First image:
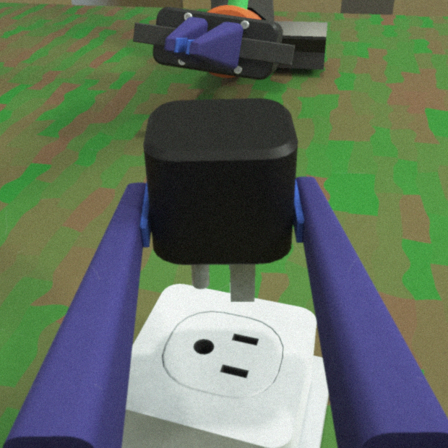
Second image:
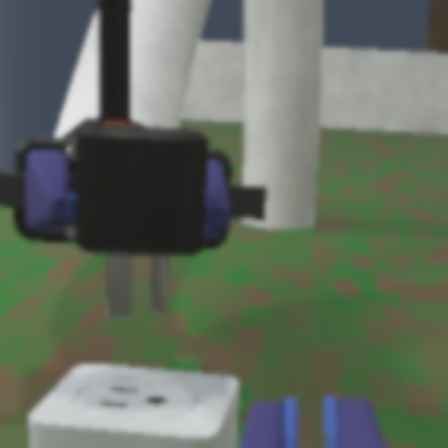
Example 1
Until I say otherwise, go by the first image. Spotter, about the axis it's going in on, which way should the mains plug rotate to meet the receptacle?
Clockwise

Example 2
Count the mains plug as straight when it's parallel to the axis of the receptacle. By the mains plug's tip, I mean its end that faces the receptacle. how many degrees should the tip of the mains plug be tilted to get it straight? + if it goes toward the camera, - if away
+2°

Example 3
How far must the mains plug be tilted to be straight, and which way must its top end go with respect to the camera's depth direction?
2 degrees, top end away from the camera
